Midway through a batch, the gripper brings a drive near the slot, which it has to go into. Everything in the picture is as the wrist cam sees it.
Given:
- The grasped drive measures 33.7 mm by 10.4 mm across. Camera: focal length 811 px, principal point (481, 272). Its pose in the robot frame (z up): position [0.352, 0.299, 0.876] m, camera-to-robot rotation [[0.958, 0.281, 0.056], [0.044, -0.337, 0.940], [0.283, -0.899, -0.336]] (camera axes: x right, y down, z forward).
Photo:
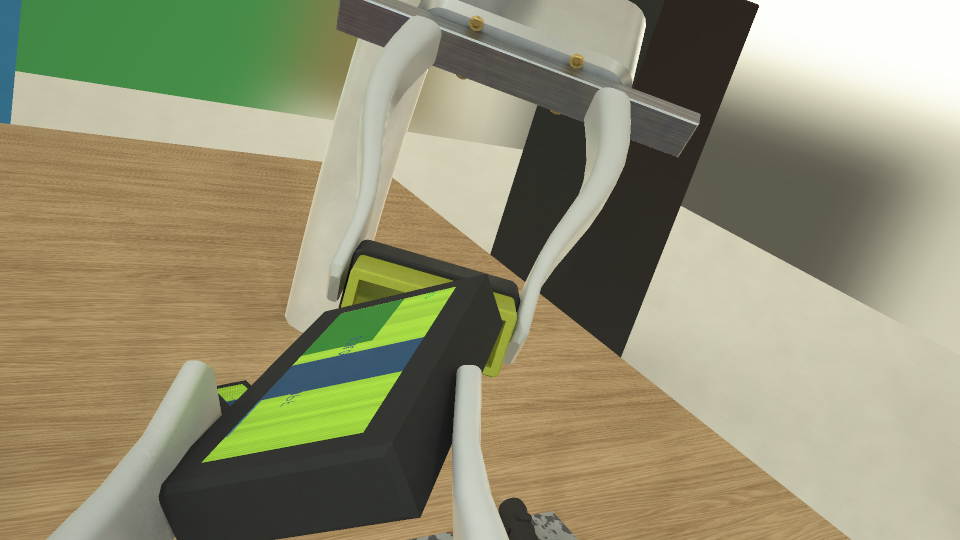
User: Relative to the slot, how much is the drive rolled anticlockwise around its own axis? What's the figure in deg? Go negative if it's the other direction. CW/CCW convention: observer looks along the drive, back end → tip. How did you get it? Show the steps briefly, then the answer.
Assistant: Across its tip, its midline runs from (406, 296) to (420, 334)
Matched to the slot, that would run from (418, 296) to (408, 334)
So it's rolled about 34° anticlockwise
=> 34

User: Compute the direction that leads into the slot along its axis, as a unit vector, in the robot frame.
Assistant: [-0.03, 0.99, -0.10]

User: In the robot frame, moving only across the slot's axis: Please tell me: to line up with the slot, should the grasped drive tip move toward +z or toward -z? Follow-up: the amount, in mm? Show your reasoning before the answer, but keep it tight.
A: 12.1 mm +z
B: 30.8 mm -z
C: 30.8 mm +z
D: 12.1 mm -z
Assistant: Move to the right ≈ 2.9 mm, along [1.00, 0.04, 0.09]
Move further from the camera ≈ 12.5 mm, along [0.09, -0.09, -0.99]
z: 2.9 × 0.09 + 12.5 × -0.99 = -12.1 mm
=> D

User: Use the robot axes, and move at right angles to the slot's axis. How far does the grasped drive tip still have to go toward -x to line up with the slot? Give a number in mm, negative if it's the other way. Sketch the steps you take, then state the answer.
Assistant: Move to the right ≈ 2.9 mm, along [1.00, 0.04, 0.09]
Move further from the camera ≈ 12.5 mm, along [0.09, -0.09, -0.99]
x: 2.9 × 1.0 + 12.5 × 0.09 = 4.0 mm
=> -4.0

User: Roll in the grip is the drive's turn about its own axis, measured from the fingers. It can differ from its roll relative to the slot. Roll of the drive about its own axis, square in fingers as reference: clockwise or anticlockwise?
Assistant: anticlockwise

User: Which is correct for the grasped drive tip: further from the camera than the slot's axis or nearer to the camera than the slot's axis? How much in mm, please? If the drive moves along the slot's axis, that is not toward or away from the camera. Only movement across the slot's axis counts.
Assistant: 12.5 mm nearer

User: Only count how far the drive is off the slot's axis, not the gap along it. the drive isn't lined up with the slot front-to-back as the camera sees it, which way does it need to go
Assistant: back, away from the camera

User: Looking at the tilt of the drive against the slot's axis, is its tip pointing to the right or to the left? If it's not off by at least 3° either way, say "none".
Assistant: right

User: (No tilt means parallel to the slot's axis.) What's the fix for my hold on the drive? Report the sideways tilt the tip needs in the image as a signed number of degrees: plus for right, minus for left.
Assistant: -11°

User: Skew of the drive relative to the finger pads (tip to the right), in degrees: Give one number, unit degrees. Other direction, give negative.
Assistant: 10

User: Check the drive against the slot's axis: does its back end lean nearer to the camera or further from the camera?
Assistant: further

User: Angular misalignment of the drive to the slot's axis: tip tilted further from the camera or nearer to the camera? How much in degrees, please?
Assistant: 7° nearer

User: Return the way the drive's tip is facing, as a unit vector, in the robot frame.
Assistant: [0.14, 0.99, 0.04]

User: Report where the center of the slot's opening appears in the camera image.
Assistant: (425, 324)

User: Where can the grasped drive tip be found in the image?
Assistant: (413, 315)

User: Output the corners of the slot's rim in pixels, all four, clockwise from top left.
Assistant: (358, 279), (506, 321), (490, 367), (345, 327)

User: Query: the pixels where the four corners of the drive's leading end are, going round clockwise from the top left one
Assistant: (333, 313), (484, 277), (497, 318), (347, 350)

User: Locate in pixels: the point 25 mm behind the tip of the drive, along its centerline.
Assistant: (372, 373)

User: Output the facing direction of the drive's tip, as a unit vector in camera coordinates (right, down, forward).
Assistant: [0.19, -0.33, 0.93]

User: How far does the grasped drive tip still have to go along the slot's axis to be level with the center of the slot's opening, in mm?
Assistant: 32.8 mm

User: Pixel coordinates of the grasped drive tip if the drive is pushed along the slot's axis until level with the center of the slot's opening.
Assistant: (423, 271)

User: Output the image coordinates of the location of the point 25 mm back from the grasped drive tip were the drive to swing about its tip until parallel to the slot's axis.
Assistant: (402, 363)
